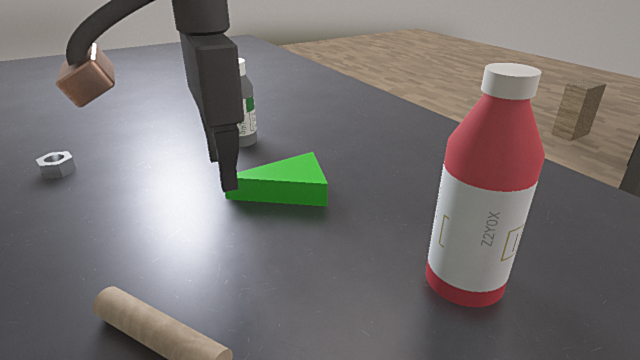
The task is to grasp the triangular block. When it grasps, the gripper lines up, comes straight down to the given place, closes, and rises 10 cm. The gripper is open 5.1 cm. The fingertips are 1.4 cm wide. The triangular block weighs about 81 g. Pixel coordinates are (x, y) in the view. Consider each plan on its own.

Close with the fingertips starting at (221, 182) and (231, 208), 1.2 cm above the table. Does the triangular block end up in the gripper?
Yes

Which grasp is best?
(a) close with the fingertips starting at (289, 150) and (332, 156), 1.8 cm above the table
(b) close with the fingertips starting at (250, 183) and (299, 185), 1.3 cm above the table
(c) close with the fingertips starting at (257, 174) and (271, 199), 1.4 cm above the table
(c)

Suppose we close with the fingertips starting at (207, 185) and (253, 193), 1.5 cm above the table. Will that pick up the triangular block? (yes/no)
no

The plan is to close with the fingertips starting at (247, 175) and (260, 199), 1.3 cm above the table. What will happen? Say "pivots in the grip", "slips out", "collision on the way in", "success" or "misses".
success

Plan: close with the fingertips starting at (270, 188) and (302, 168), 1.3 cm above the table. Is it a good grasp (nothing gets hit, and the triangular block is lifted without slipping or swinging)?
No

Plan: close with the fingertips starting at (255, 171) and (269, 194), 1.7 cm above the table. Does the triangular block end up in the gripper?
Yes.
